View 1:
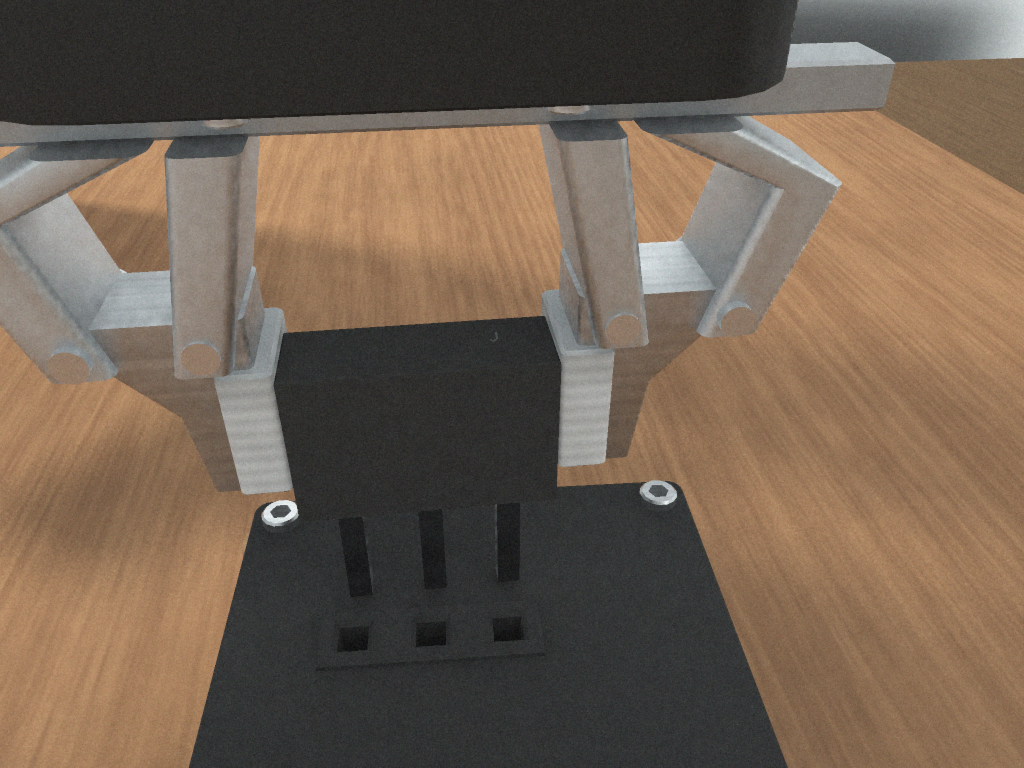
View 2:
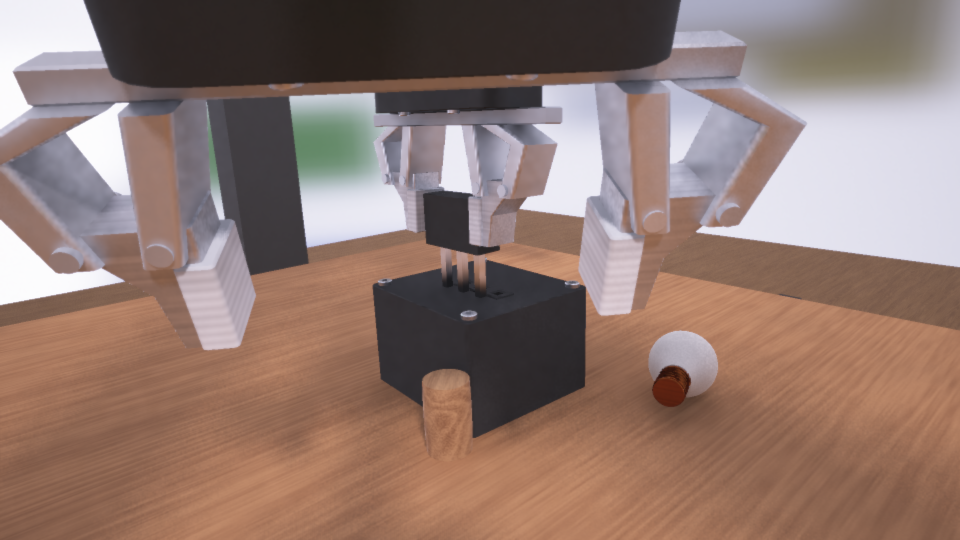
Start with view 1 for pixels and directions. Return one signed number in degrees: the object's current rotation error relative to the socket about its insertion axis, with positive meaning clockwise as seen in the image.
-3.0
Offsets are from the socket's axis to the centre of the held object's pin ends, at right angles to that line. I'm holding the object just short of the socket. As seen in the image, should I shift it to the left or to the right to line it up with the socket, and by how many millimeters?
To the left, 1.4 mm
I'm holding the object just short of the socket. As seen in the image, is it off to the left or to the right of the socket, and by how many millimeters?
To the right, 1.4 mm
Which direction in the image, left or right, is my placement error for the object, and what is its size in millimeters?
Right, 1.4 mm
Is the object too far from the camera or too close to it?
Too far from the camera, by 10.2 mm.
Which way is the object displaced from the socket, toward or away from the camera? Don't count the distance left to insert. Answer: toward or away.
away
